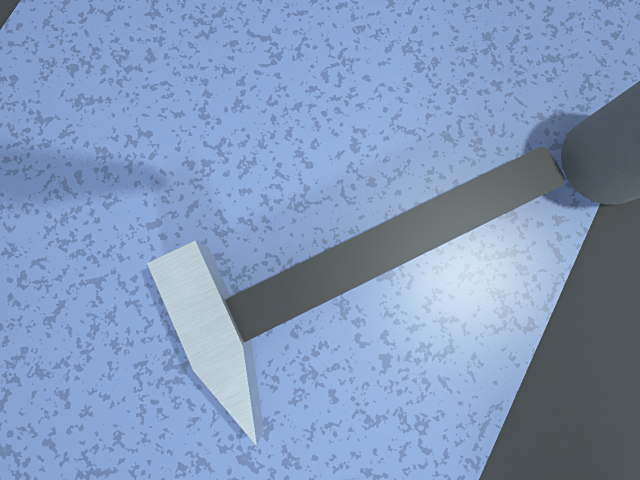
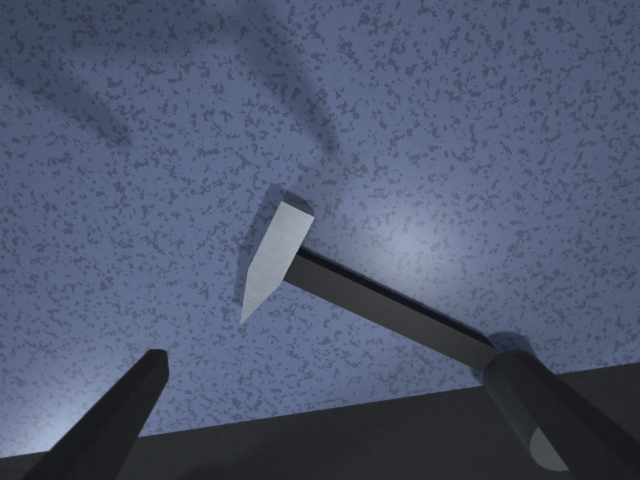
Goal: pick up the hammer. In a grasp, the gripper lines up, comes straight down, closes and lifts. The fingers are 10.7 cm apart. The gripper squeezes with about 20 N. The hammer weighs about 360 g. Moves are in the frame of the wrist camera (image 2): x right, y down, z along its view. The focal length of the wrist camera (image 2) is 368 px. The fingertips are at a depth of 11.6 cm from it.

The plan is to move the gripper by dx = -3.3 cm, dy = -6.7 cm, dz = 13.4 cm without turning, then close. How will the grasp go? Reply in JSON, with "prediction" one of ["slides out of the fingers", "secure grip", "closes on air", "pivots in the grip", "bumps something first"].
{"prediction": "slides out of the fingers"}
